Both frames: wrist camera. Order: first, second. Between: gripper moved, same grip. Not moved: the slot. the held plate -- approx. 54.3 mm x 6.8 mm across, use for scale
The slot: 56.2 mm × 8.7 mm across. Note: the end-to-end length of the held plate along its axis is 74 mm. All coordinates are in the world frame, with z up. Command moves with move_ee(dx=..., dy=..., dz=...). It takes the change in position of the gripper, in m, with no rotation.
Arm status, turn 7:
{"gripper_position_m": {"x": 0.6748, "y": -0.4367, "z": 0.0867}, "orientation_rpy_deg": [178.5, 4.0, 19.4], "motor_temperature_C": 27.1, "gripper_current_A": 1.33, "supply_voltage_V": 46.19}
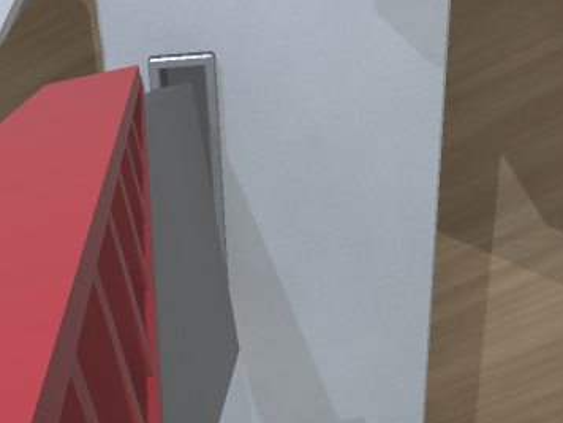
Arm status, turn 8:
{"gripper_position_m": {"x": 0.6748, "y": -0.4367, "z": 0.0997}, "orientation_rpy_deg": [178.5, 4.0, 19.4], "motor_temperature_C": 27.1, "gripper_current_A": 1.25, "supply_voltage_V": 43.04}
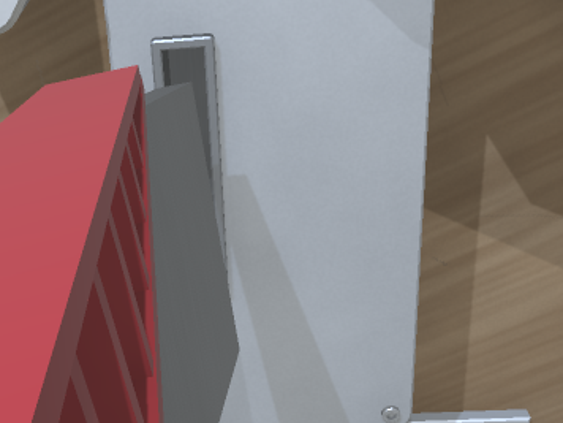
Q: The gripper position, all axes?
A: {"x": 0.6748, "y": -0.4367, "z": 0.0997}

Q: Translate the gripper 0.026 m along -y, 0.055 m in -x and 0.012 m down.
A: move_ee(dx=-0.0550, dy=-0.0260, dz=-0.0120)

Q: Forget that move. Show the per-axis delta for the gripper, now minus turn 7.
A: {"x": 0.0000, "y": 0.0000, "z": 0.0130}
